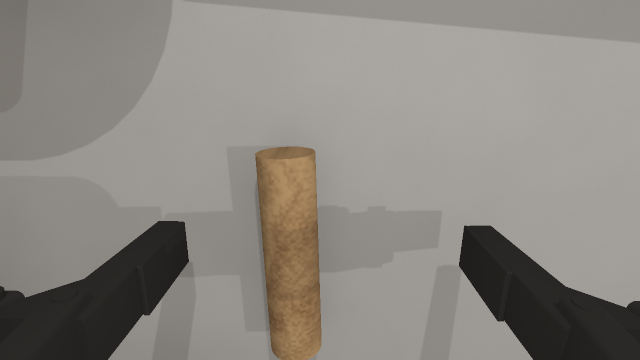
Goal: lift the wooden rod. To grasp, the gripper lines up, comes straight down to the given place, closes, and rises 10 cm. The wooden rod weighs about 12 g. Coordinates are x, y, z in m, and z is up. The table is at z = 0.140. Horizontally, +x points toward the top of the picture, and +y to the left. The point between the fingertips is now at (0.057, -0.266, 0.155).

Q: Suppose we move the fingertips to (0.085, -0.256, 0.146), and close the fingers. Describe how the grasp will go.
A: It's held firmly, and lifts cleanly.
